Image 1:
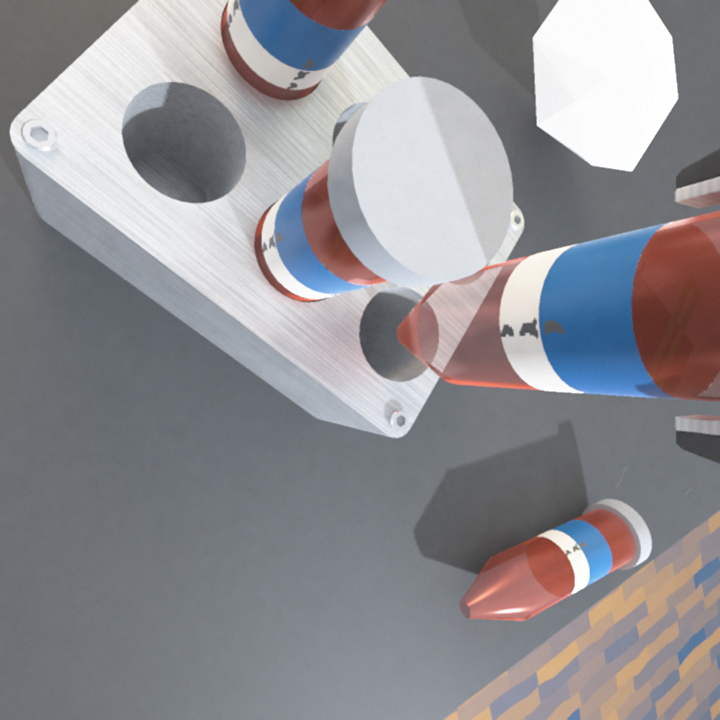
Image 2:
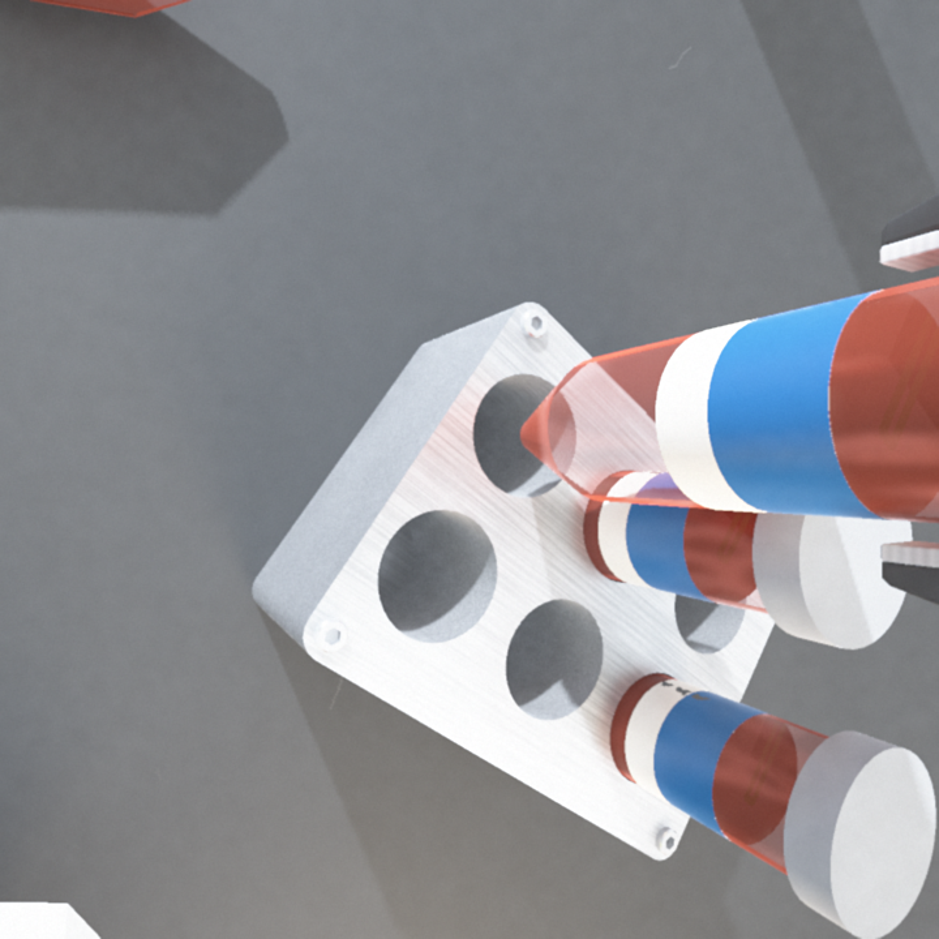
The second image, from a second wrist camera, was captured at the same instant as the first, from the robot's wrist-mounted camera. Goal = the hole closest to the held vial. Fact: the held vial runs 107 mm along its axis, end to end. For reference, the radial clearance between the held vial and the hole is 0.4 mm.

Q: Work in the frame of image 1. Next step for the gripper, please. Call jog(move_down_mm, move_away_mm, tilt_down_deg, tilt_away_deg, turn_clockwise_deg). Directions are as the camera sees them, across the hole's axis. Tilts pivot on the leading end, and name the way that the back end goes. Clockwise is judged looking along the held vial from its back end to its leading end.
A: jog(0.0, -0.1, 0, 0, 0)
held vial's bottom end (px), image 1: (406, 333)
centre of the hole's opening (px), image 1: (401, 334)
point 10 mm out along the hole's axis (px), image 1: (420, 332)
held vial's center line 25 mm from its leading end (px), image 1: (461, 329)
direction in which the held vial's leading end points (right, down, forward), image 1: [-0.48, 0.00, 0.88]
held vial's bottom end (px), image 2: (533, 435)
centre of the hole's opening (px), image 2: (526, 435)
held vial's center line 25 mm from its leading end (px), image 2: (604, 429)
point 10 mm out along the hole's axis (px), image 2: (552, 433)
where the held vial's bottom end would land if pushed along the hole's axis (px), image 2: (526, 435)
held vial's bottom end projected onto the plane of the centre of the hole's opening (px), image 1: (401, 334)
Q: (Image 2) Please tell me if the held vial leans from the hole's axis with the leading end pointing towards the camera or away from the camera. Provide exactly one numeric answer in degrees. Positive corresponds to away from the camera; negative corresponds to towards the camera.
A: 0
